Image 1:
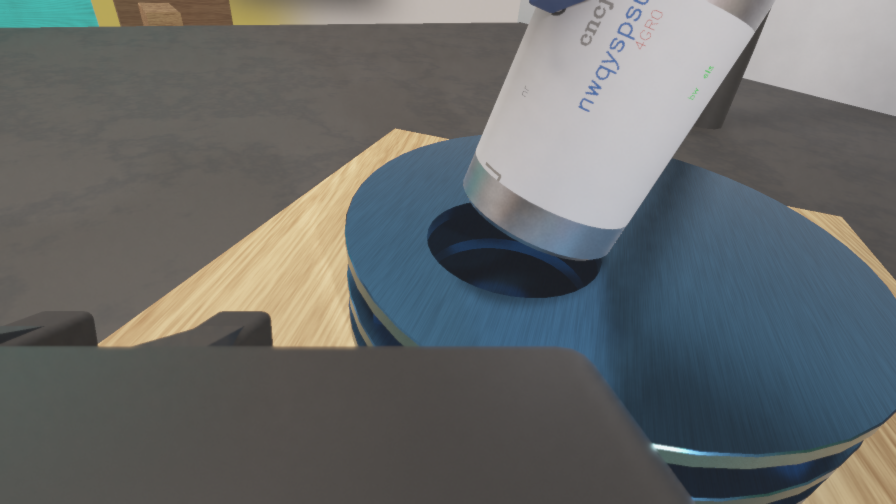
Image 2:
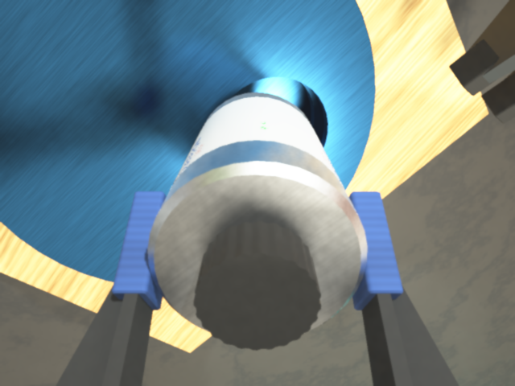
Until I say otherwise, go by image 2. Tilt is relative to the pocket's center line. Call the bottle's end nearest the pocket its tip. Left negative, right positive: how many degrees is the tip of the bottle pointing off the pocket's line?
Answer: 15°
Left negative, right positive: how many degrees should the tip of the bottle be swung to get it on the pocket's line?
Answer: -15°
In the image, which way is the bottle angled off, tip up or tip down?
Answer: Tip down
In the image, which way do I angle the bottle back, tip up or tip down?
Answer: Tip up
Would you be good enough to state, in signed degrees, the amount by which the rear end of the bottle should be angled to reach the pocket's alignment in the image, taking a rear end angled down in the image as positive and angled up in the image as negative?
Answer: +6°
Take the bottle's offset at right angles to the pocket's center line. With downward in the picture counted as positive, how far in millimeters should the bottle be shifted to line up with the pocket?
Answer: -2 mm
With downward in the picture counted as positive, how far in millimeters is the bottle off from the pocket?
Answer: +2 mm
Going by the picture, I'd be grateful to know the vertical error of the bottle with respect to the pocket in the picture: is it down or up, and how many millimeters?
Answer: Down, 2 mm
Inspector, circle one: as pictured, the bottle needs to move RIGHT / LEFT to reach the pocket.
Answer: Right
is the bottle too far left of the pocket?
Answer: yes
